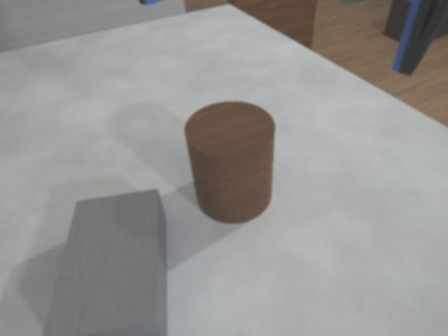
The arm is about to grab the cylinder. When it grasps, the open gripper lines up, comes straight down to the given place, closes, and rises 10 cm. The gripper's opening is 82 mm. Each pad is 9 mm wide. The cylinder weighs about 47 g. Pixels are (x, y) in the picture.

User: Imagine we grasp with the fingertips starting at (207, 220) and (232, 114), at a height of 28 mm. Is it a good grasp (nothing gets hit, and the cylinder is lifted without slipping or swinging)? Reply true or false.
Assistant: true
